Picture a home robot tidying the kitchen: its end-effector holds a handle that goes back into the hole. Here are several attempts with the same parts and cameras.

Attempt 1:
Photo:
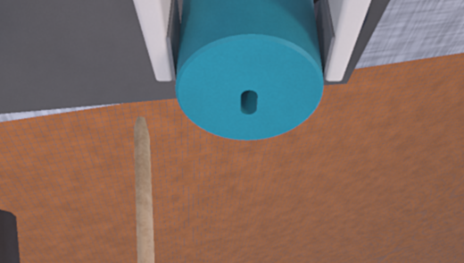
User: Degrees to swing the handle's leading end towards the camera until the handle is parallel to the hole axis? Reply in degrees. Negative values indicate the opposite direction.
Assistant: -11.9

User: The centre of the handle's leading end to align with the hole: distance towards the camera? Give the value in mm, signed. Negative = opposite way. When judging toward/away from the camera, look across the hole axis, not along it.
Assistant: 7

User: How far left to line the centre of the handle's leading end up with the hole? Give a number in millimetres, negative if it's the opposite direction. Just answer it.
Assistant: -32

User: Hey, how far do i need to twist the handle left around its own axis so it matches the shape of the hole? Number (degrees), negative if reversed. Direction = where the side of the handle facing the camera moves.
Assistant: 4.1

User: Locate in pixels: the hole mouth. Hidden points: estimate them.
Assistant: (248, 102)

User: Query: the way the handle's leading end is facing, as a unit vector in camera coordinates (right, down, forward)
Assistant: [-0.09, -0.96, 0.26]

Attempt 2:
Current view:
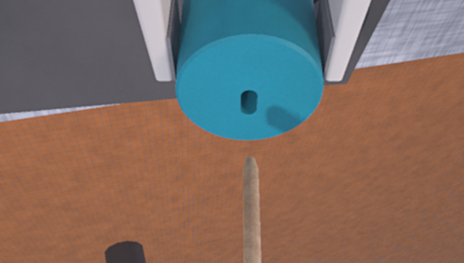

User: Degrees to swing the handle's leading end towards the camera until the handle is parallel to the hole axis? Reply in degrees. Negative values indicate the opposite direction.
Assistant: 0.0

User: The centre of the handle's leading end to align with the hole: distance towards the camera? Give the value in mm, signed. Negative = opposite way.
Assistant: 0

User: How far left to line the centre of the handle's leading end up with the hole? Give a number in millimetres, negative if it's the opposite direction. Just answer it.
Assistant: 0

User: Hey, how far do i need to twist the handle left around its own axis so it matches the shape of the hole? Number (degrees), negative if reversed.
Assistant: 0.0

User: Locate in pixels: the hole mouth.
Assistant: (248, 102)

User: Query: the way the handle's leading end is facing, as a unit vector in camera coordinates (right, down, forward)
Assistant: [0.00, -0.89, 0.46]

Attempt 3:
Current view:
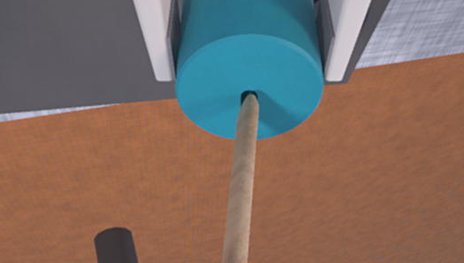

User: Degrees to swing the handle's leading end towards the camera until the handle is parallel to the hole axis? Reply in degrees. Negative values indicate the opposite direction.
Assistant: -0.1

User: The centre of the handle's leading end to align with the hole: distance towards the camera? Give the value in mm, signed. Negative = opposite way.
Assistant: -2

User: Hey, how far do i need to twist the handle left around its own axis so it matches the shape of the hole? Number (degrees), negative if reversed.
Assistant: 22.8

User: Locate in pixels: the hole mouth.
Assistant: (248, 102)

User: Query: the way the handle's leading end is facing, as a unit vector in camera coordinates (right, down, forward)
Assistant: [0.09, -0.89, 0.46]

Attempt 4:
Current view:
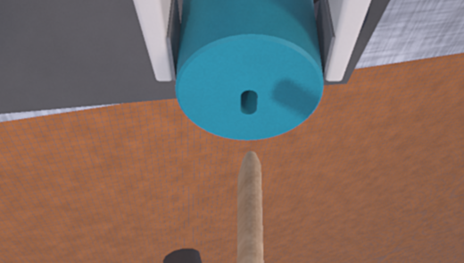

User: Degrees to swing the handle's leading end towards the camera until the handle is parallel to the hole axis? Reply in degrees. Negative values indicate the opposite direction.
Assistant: 0.3

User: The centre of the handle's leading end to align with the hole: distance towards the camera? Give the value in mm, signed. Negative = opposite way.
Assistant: -12

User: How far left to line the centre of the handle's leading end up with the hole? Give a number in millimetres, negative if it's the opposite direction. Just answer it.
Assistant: 0

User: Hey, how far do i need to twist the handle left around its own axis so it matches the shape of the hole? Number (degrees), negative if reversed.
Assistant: 14.9

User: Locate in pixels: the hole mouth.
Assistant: (248, 102)

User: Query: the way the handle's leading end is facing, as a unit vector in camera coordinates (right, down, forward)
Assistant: [0.01, -0.88, 0.47]

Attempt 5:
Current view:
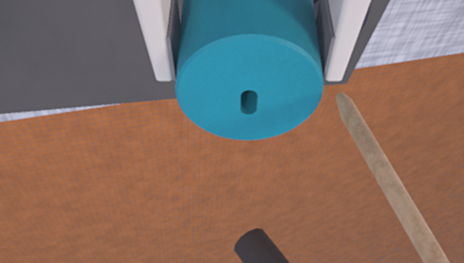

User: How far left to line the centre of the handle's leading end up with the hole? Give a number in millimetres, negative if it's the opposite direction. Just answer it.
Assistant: 27

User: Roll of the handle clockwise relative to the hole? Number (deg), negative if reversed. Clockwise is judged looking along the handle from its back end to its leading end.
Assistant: -19.5

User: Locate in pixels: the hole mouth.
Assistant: (248, 102)

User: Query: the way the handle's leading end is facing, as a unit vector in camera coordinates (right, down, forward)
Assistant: [-0.31, -0.84, 0.44]

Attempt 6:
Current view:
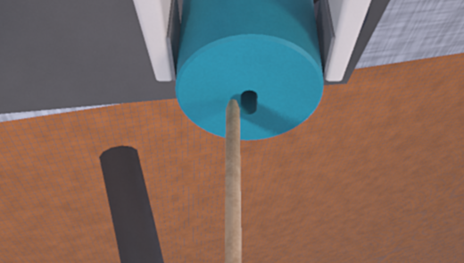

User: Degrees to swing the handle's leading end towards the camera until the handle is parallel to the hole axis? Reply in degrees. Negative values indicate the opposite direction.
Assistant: 0.1

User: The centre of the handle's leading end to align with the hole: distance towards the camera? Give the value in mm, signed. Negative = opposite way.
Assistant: 0

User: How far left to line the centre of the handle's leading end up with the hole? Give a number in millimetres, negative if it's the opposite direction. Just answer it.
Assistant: -5

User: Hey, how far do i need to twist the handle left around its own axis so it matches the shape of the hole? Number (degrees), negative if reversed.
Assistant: 0.0

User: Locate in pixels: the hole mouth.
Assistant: (248, 102)

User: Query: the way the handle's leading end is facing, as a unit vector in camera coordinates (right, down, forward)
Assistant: [0.00, -0.89, 0.47]

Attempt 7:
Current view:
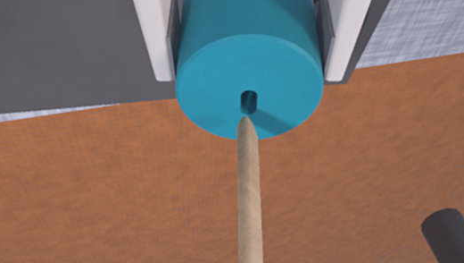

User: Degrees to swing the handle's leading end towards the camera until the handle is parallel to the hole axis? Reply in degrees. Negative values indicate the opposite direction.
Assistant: 0.6

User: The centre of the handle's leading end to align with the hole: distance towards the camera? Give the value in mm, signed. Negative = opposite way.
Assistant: 4

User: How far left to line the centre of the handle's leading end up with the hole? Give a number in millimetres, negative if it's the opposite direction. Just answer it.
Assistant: -1

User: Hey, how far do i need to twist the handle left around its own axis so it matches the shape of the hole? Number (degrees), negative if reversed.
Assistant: -25.3

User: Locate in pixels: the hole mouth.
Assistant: (248, 102)

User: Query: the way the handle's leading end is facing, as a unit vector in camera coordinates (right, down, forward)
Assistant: [-0.01, -0.88, 0.47]

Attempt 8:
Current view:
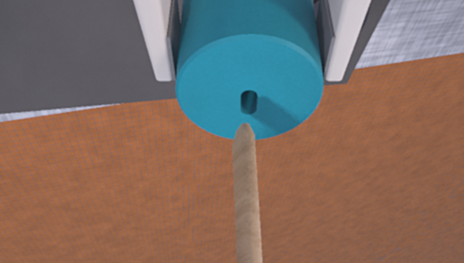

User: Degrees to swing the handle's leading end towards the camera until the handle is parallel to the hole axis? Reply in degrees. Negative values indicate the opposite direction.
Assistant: -5.4

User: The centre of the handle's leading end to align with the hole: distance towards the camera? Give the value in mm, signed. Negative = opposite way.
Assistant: -2

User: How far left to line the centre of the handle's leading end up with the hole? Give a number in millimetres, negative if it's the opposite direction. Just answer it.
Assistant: -2

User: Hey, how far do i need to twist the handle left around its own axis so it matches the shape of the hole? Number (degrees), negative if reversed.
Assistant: 22.3

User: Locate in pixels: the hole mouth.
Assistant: (248, 102)

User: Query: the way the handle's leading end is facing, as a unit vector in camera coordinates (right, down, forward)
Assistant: [-0.03, -0.93, 0.38]
